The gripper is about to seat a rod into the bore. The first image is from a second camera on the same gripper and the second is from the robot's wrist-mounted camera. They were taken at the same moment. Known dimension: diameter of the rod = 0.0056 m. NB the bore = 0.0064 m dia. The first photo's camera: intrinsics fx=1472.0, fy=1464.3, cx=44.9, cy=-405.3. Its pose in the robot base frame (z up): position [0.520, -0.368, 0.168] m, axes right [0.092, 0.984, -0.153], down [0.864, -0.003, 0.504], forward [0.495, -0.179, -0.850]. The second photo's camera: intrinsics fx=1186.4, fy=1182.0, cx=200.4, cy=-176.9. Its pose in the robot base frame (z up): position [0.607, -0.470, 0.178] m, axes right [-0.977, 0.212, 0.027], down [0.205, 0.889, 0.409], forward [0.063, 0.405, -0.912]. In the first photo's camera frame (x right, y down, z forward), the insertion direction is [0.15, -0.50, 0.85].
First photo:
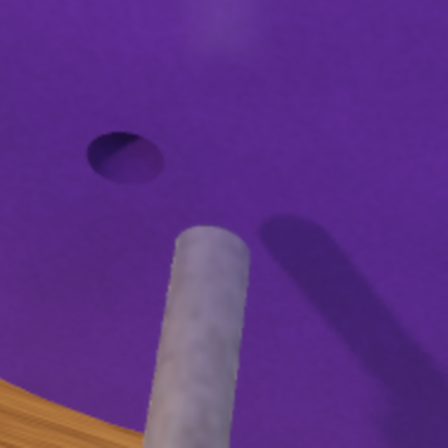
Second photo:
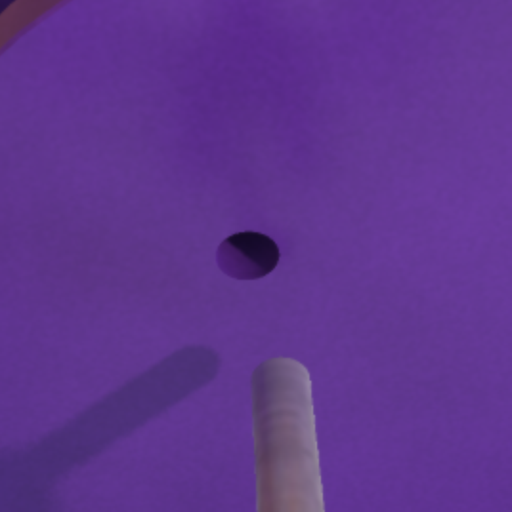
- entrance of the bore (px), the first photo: [125, 158]
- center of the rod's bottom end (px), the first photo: [214, 243]
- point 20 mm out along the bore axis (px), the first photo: [94, 396]
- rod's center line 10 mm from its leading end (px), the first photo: [196, 369]
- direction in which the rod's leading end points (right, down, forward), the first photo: [0.22, -0.51, 0.83]
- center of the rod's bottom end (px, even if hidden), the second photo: [279, 375]
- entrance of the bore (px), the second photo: [247, 256]
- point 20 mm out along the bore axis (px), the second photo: [262, 432]
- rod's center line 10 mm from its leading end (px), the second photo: [287, 464]
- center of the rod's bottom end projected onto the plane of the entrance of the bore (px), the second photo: [272, 309]
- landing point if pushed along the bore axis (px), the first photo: [219, 155]
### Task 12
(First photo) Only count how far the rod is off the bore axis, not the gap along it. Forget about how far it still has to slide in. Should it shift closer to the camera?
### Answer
No
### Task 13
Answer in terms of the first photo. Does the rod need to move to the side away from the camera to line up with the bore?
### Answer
Yes
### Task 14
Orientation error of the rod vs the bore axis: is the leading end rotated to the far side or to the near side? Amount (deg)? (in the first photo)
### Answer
1 degree to the near side
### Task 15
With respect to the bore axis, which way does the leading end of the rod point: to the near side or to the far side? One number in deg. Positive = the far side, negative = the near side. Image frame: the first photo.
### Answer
-1
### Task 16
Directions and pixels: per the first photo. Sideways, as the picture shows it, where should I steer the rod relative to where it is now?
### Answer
Further left
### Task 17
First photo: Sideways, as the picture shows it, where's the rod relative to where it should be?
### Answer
Too far right
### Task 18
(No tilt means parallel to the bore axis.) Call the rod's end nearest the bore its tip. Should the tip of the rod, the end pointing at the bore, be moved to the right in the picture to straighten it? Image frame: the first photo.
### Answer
No
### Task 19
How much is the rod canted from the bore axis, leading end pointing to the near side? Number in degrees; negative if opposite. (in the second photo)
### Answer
-4
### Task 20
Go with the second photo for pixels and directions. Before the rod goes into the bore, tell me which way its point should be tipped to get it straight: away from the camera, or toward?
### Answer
Toward
